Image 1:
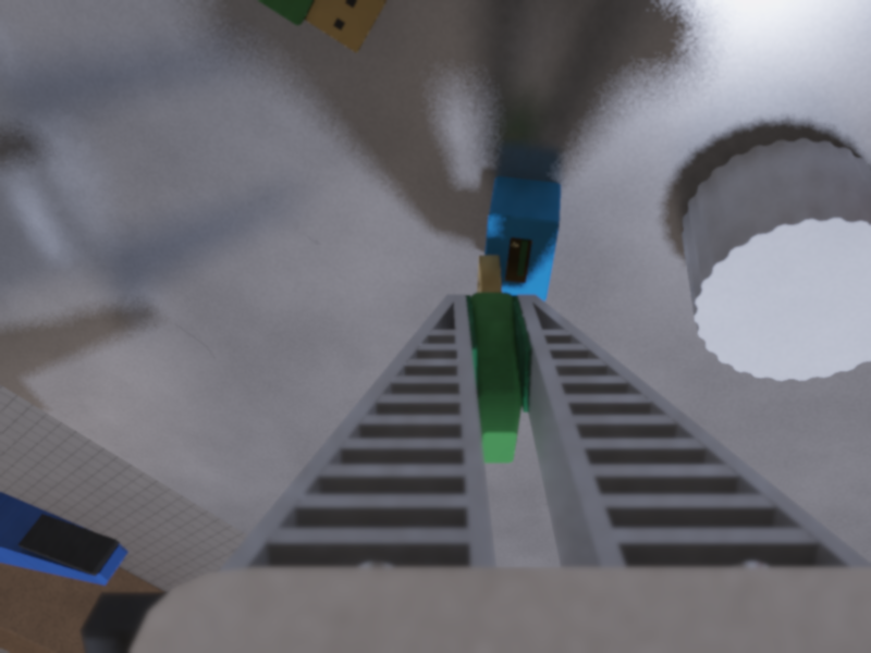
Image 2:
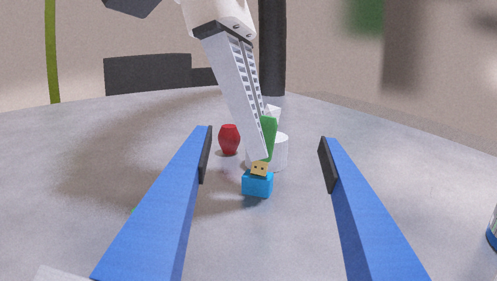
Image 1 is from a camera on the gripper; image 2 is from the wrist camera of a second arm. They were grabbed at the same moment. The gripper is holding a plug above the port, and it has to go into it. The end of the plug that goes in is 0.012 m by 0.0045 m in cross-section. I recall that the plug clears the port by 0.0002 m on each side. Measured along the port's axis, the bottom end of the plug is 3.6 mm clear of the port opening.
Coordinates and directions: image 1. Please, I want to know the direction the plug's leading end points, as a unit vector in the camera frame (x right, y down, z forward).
[0.00, -0.76, 0.66]
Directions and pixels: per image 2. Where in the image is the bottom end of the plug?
(258, 174)
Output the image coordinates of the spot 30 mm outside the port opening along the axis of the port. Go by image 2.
(259, 138)
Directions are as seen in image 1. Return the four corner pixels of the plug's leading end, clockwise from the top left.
(478, 254), (499, 254), (496, 292), (476, 292)
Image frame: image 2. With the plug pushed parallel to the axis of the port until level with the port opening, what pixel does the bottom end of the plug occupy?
(258, 178)
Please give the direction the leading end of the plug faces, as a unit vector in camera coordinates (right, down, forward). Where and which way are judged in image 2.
[-0.16, 0.96, 0.22]
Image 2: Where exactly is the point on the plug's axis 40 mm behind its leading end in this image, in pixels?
(267, 123)
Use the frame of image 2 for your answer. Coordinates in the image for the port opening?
(257, 174)
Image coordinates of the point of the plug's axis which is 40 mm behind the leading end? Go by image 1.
(497, 425)
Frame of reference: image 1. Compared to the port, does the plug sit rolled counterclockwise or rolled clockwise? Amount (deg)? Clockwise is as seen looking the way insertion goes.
counterclockwise, 1.8 deg
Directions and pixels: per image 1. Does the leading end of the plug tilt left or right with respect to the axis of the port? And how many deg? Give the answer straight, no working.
left, 8.6 deg
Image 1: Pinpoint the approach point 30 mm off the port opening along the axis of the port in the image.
(508, 354)
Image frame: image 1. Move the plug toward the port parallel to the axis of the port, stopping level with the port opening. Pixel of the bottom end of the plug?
(489, 264)
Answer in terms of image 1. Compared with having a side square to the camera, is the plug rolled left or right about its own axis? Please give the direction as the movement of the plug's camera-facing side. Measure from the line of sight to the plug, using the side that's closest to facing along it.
right
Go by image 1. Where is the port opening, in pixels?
(518, 260)
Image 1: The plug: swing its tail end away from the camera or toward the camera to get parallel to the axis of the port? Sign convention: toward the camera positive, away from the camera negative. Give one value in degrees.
6.2
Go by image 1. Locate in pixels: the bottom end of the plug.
(487, 274)
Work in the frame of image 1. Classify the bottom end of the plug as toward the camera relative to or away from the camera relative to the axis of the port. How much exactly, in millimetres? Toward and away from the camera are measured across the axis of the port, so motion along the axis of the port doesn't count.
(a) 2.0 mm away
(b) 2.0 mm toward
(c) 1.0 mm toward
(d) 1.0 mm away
a
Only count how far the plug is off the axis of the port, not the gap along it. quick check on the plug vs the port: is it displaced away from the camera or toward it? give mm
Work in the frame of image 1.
away from the camera, 2.0 mm
